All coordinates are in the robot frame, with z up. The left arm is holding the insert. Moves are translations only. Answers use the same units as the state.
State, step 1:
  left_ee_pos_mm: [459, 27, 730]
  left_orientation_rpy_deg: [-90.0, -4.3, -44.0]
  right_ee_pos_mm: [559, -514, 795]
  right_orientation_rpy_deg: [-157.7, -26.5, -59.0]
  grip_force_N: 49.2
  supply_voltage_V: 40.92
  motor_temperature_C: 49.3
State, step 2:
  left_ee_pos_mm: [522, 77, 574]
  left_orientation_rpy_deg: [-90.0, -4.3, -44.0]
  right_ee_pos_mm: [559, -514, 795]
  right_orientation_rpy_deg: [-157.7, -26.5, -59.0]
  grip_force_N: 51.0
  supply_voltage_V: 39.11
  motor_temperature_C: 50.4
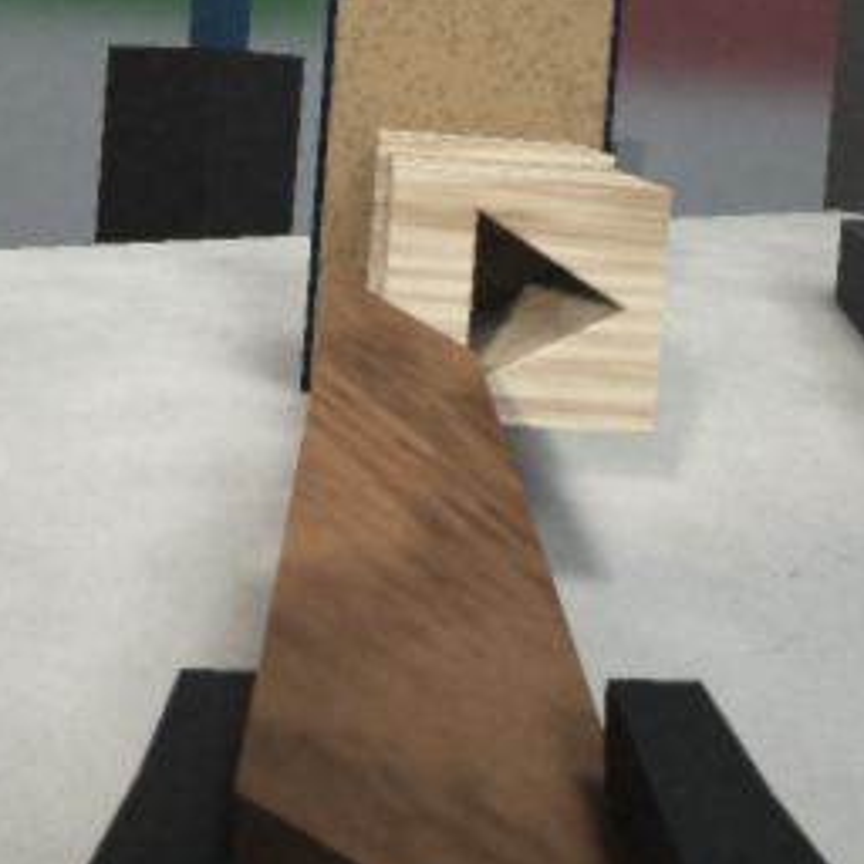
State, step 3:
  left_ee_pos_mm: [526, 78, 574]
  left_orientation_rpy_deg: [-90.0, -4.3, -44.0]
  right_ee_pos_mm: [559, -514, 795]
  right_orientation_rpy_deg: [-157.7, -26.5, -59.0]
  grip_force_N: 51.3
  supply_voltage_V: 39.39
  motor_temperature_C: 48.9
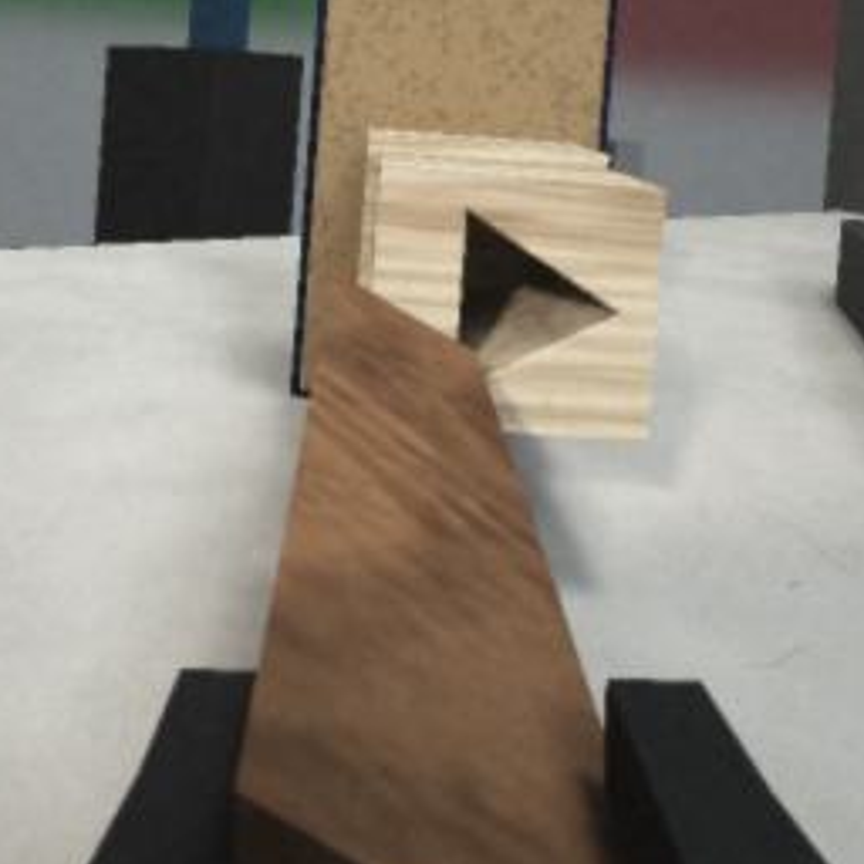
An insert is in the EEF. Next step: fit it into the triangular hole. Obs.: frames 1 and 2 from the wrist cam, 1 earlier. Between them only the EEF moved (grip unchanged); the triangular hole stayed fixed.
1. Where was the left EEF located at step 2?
[522, 77, 574]
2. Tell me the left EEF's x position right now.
526
